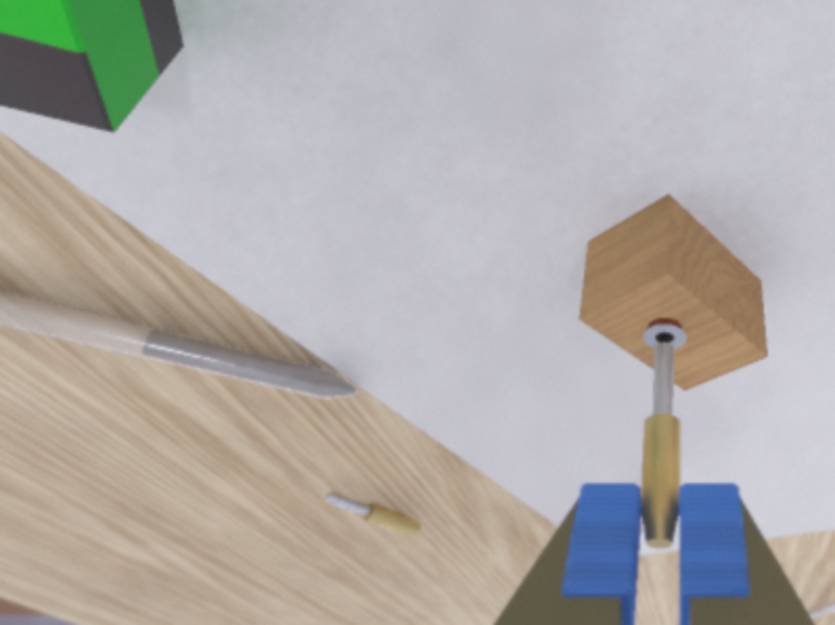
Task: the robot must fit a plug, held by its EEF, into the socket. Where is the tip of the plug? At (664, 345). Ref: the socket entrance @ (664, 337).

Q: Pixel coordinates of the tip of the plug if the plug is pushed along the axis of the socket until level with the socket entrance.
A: (664, 337)
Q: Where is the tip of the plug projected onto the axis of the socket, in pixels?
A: (664, 346)
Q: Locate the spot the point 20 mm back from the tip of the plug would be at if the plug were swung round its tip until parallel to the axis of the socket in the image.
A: (662, 432)
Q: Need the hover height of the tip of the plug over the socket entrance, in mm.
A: 2
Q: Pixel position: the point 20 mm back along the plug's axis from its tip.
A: (662, 432)
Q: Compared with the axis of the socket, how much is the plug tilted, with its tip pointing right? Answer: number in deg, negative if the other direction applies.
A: 0
